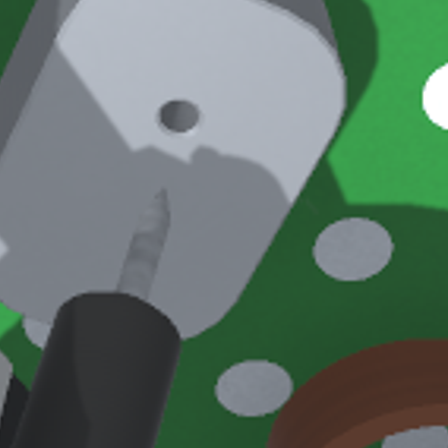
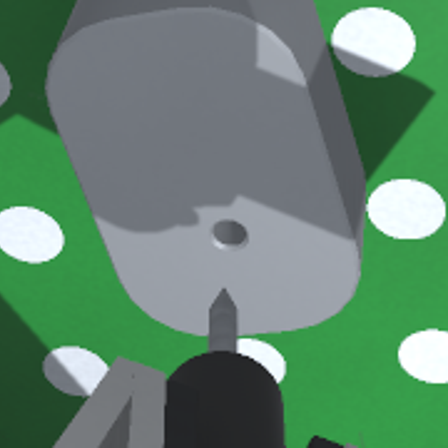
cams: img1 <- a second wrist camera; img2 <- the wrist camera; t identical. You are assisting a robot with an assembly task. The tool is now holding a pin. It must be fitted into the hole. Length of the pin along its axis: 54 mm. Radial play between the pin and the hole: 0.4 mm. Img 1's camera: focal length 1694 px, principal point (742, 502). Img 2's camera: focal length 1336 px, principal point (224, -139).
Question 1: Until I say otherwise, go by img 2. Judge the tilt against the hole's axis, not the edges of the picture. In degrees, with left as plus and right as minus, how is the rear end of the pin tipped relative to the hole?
-5°
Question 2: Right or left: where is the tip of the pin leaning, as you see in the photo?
left
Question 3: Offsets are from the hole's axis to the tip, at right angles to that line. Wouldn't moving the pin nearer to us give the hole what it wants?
No
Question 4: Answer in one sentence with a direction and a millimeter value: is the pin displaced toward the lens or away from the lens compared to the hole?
It is displaced 2.1 mm toward the lens.
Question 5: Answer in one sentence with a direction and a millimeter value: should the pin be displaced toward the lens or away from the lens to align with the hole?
It should be displaced 2.1 mm away from the lens.
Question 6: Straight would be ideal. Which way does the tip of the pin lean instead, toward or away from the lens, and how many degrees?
Away from the lens, 16°
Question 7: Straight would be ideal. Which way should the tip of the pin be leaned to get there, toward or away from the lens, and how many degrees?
Toward the lens, 16°
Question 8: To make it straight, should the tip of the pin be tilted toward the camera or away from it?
The tip should be tilted 16° toward the camera.
